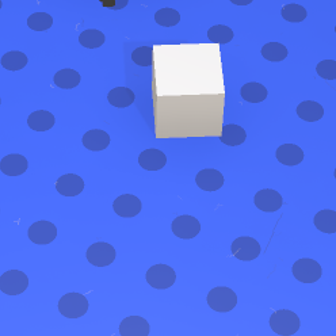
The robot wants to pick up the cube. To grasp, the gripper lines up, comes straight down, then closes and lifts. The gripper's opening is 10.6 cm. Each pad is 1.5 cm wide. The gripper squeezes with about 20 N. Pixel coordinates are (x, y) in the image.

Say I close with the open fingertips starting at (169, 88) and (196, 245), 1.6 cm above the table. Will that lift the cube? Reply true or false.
false
